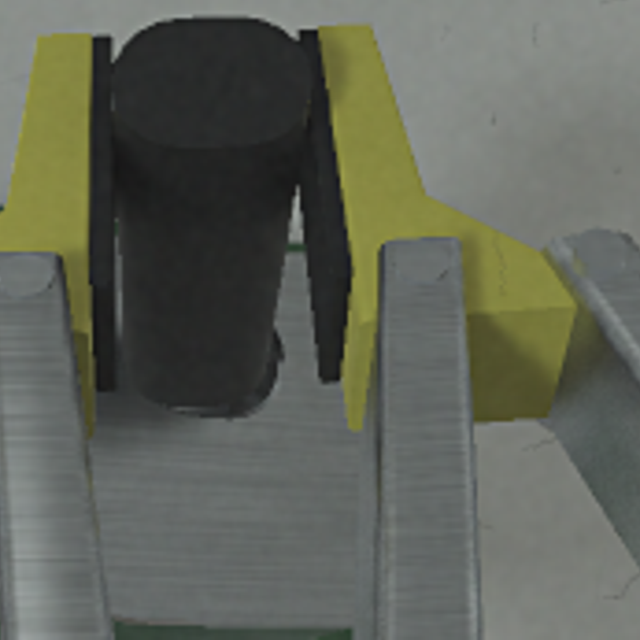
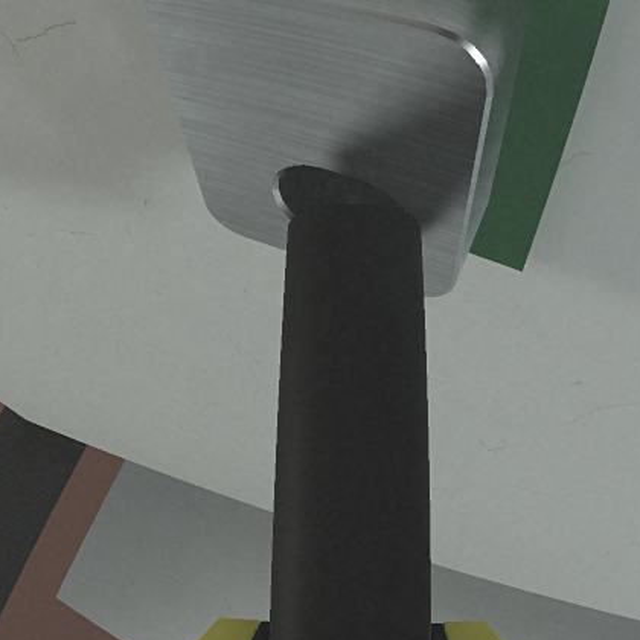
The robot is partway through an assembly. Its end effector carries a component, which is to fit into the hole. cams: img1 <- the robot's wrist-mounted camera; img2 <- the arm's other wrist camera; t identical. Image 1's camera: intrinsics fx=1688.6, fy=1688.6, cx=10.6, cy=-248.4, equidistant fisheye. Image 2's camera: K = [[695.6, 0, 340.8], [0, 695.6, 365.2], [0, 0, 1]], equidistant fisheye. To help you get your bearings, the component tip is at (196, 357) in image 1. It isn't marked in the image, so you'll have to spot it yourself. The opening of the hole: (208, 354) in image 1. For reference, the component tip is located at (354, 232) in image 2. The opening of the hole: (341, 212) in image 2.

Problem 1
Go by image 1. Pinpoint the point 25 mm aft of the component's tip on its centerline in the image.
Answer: (200, 283)

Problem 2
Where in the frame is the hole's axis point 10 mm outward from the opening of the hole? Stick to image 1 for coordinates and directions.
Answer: (241, 332)

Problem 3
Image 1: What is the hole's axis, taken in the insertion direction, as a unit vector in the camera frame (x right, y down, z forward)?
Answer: [-0.31, 0.57, 0.76]

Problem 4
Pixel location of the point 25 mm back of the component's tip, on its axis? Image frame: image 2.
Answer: (352, 409)

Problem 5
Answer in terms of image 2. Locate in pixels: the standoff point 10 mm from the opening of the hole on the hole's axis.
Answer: (312, 268)

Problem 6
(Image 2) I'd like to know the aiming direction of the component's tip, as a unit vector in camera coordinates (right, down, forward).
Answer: [0.01, -0.93, 0.37]

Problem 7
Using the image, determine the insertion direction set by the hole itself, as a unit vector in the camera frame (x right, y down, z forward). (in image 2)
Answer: [0.40, -0.84, 0.37]

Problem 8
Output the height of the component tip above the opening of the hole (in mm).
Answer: 3.6

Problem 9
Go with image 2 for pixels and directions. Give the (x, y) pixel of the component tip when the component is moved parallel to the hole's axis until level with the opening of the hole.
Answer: (364, 212)

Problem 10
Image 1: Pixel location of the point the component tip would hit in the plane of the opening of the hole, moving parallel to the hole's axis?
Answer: (184, 365)

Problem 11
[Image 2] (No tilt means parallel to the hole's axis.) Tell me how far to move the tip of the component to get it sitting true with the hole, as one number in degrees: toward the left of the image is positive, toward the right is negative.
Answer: -22.2°

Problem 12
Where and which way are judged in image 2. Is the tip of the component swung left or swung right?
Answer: It's swung left.

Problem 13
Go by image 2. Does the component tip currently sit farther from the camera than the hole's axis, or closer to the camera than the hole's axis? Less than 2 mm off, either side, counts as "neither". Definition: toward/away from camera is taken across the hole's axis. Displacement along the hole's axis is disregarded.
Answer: Closer

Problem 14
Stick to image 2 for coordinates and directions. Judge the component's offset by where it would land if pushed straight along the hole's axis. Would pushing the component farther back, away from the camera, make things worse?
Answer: No

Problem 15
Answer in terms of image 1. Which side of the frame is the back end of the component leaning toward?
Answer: Left

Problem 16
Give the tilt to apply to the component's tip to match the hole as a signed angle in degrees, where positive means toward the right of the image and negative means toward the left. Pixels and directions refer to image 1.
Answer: -22.2°

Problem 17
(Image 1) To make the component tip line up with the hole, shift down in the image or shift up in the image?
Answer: Up
